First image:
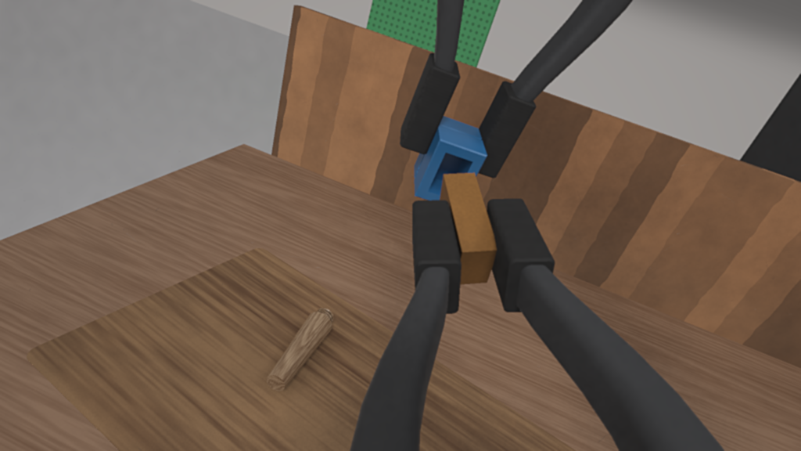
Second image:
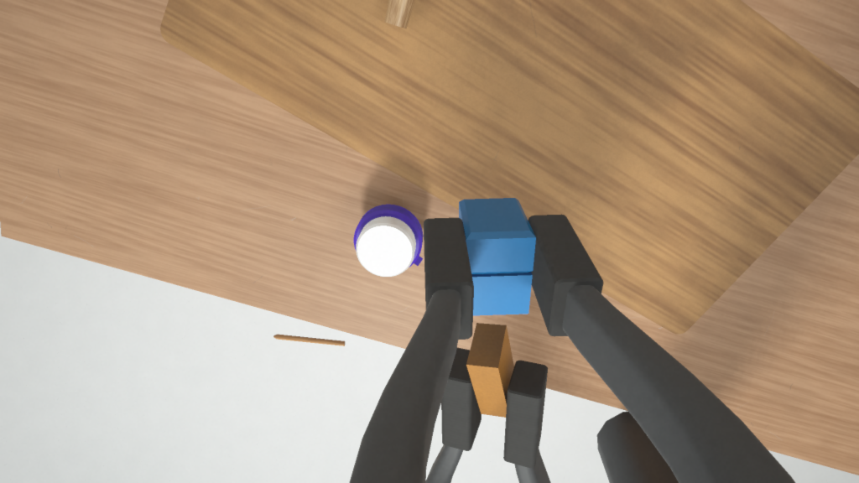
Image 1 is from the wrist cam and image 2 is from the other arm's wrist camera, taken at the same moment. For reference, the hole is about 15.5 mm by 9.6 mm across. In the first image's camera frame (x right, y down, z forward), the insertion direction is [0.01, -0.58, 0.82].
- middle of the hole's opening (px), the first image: (449, 176)
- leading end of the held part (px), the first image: (455, 191)
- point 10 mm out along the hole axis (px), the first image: (452, 192)
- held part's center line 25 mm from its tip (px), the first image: (473, 259)
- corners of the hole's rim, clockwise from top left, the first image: (445, 152), (473, 161), (453, 199), (427, 191)
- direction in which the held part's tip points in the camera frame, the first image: [-0.11, -0.77, 0.63]
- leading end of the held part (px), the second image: (486, 344)
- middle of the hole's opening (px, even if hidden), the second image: (490, 291)
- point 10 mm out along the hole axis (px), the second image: (489, 320)
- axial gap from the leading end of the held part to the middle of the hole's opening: 16.0 mm
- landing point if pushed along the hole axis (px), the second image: (489, 298)
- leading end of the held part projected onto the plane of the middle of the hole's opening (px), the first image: (451, 167)
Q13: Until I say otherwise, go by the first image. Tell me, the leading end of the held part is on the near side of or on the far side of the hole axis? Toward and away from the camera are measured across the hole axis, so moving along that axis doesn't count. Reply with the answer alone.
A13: near side
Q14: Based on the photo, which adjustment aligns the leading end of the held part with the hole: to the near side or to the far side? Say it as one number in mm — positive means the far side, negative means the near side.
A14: +3.6
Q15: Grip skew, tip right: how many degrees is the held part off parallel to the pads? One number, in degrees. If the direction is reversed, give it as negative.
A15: -5
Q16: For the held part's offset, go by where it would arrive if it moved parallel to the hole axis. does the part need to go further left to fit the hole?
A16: yes
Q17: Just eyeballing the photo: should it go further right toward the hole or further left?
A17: It should go further left.
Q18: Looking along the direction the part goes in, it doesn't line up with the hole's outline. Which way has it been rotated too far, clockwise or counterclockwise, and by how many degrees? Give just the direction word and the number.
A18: counterclockwise 18
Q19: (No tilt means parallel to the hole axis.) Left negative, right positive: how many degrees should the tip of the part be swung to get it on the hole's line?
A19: 4°
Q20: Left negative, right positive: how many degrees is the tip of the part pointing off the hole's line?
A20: -4°
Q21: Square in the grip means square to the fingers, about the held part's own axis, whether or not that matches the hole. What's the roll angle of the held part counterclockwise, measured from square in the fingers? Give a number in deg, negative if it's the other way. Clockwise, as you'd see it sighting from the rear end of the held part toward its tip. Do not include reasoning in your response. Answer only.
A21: -3
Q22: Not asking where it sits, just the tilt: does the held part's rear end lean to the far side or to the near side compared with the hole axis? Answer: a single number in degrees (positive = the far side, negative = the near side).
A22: +17
